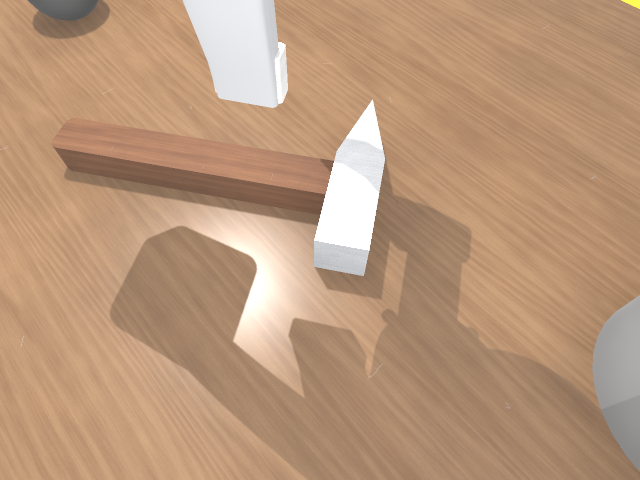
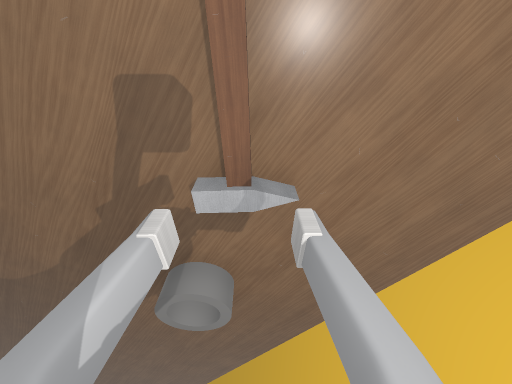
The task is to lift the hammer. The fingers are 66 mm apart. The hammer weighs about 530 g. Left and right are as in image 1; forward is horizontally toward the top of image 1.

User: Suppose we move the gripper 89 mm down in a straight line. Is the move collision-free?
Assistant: Yes.
